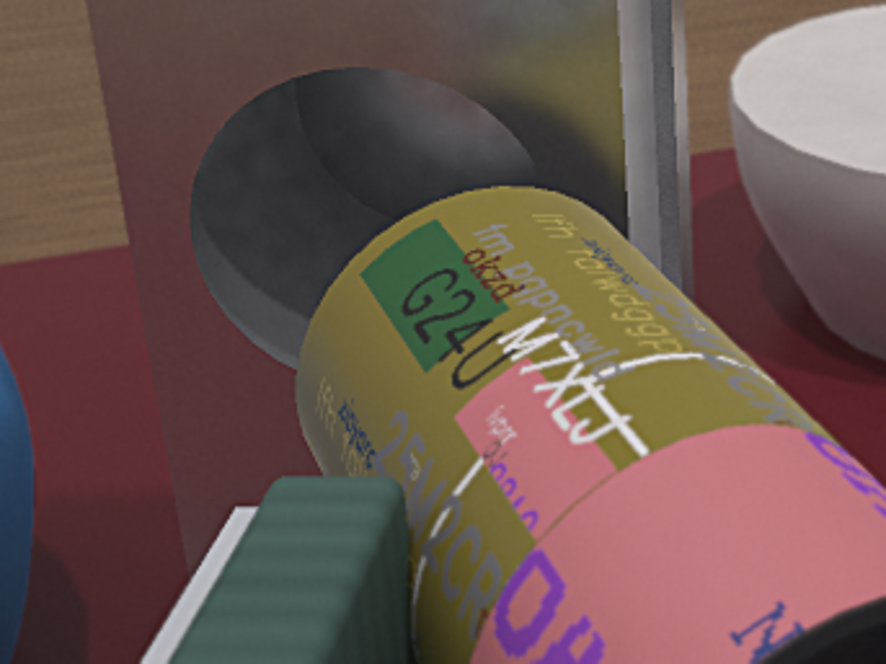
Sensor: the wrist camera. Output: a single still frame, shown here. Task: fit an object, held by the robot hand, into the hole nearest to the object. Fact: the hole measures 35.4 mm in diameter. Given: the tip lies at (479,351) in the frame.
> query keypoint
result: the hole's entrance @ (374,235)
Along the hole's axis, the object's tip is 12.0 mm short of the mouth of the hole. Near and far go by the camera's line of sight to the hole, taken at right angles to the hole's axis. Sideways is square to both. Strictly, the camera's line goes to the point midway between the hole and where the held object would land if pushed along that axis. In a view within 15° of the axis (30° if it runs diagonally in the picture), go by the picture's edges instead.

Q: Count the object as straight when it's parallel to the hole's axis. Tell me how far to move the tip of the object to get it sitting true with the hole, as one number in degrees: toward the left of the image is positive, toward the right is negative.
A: -27°

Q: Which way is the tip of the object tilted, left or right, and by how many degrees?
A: Left, 27 degrees

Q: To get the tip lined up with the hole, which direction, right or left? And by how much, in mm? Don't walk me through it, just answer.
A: 13.1 mm left

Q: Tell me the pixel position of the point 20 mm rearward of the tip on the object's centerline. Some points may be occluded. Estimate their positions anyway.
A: (565,467)

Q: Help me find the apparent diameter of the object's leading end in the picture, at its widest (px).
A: 375

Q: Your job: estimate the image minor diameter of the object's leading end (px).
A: 290

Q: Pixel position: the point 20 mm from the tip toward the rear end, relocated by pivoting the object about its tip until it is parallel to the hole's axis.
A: (434,486)

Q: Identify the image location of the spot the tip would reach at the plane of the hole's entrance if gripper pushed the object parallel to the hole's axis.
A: (500,285)
